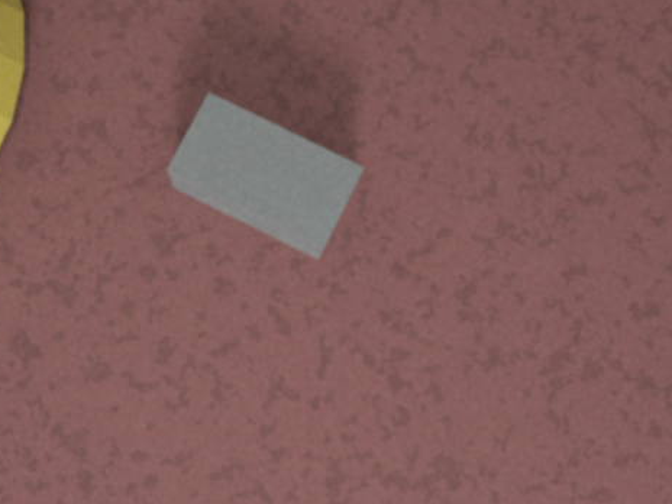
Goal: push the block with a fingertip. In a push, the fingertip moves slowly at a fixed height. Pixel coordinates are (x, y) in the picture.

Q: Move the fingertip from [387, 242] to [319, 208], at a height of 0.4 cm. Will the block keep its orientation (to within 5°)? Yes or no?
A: Yes
